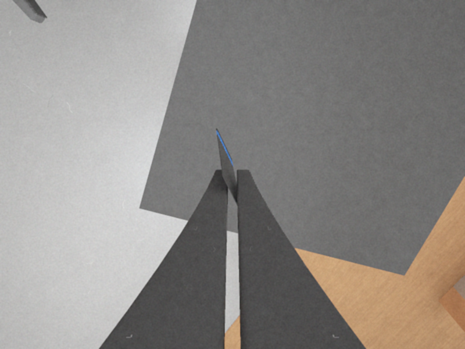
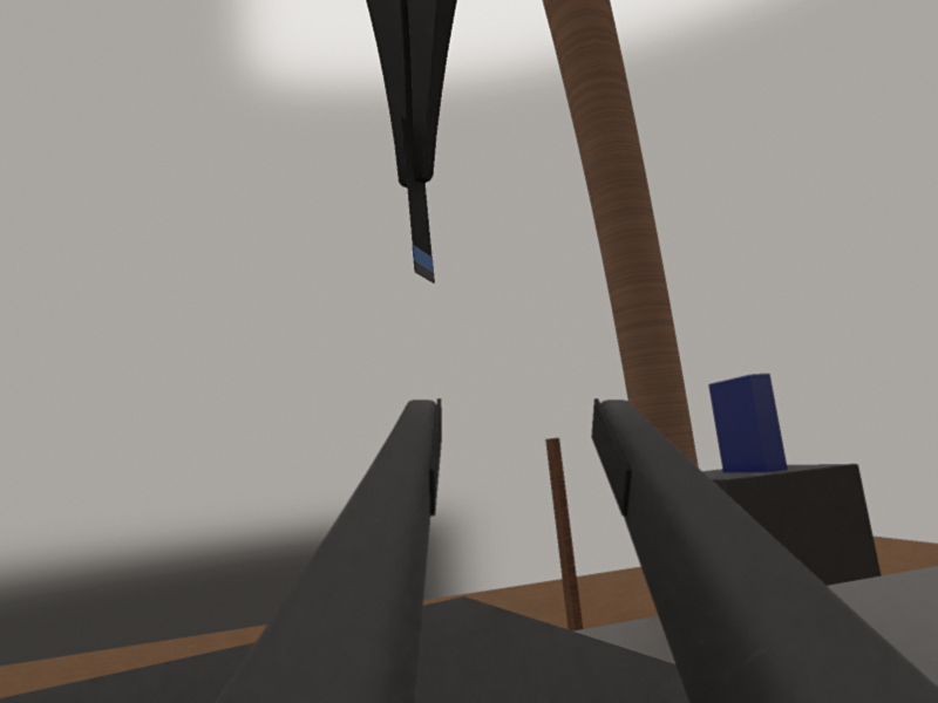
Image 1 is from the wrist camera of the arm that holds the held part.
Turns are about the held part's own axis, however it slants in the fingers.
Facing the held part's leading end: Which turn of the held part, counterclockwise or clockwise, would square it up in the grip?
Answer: Counterclockwise
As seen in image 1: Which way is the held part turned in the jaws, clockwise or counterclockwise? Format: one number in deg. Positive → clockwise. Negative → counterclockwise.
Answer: -24
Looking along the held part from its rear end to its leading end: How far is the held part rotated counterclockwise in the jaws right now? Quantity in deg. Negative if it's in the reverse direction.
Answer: 24
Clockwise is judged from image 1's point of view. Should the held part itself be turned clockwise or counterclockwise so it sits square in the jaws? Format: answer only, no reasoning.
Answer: Clockwise
